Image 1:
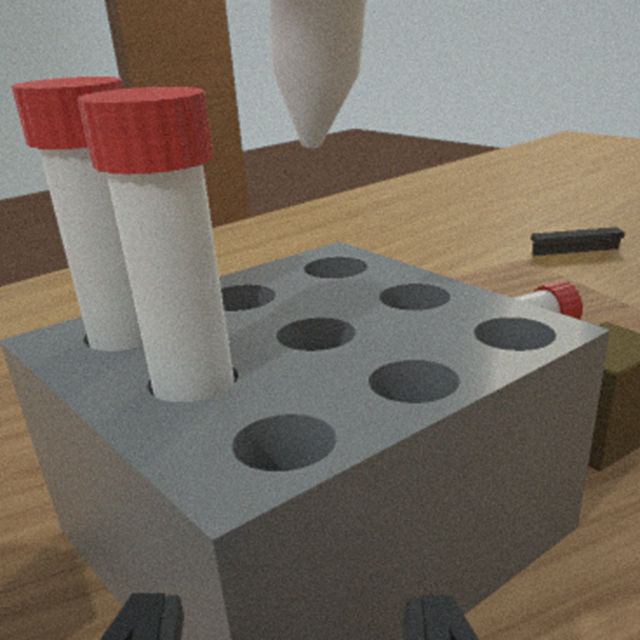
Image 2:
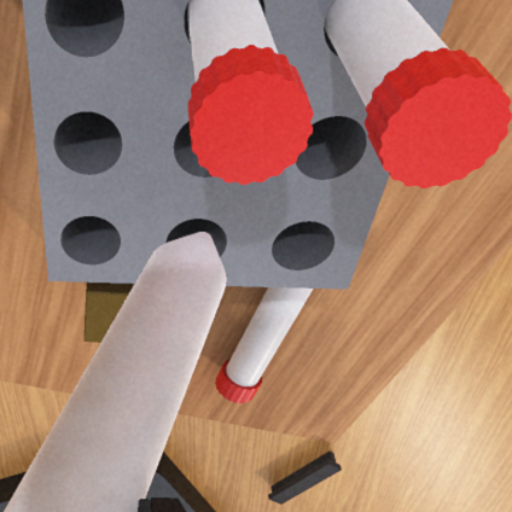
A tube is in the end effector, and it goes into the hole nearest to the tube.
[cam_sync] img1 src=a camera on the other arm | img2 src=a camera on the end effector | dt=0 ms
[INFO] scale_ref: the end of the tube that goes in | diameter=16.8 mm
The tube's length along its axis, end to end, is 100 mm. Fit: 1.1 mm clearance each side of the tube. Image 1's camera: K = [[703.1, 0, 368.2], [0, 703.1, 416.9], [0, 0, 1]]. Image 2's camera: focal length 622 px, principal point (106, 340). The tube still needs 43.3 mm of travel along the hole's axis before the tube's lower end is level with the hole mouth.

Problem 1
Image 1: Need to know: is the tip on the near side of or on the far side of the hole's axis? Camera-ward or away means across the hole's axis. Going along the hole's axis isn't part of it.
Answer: near side
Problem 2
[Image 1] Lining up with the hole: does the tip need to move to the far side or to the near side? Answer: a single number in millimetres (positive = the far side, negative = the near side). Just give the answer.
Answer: 3.8
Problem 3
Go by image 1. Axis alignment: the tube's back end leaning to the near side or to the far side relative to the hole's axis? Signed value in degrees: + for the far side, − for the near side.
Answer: -17
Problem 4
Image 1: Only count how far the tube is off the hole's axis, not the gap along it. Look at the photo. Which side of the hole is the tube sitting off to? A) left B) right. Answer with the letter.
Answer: B
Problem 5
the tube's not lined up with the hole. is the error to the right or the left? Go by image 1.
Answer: to the right
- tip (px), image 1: (311, 143)
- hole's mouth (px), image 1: (316, 333)
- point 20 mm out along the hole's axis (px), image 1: (310, 251)
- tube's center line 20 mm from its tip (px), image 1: (316, 37)
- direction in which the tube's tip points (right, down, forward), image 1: [-0.10, 0.67, 0.74]
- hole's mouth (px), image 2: (208, 146)
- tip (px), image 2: (203, 240)
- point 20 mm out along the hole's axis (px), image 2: (213, 186)
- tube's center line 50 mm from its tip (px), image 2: (132, 387)
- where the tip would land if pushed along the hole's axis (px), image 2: (193, 143)
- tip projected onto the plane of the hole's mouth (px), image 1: (324, 339)
